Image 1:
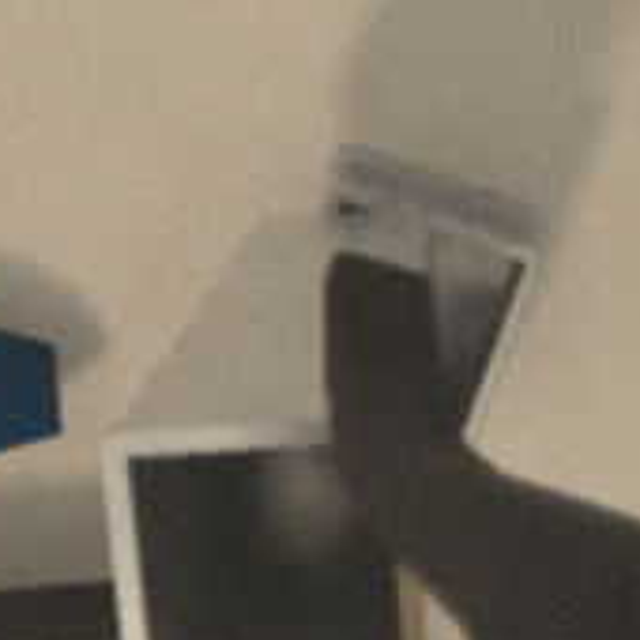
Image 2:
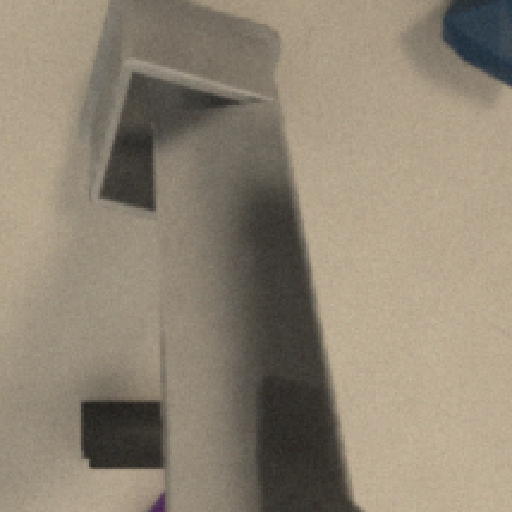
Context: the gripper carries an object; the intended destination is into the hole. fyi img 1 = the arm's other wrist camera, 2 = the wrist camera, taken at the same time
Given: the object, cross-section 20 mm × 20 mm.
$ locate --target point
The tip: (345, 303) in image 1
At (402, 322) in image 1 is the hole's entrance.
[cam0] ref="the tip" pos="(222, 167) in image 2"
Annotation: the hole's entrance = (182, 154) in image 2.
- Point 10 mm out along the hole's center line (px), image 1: (399, 340)
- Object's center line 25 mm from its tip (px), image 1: (332, 349)
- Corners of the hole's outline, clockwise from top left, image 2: (132, 70), (269, 109), (226, 230), (98, 197)
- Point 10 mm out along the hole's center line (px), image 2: (184, 187)
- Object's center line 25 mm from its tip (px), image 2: (232, 255)
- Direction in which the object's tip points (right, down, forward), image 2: [-0.06, -0.73, 0.68]
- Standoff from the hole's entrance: 0.06 cm
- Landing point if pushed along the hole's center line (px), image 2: (222, 165)
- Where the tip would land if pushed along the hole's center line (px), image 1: (346, 303)
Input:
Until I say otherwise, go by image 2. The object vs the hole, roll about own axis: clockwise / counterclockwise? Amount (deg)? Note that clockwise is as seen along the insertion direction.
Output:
23° counterclockwise
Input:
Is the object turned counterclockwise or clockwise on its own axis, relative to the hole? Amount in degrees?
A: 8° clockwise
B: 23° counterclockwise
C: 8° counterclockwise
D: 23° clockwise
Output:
B
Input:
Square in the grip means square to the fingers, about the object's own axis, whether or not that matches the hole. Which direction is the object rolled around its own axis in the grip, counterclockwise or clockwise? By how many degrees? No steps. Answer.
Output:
24° counterclockwise
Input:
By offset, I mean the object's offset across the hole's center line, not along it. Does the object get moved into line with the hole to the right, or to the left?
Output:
left
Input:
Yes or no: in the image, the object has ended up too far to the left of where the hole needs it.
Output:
No
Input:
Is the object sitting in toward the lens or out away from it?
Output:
out
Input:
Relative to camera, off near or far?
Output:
Far
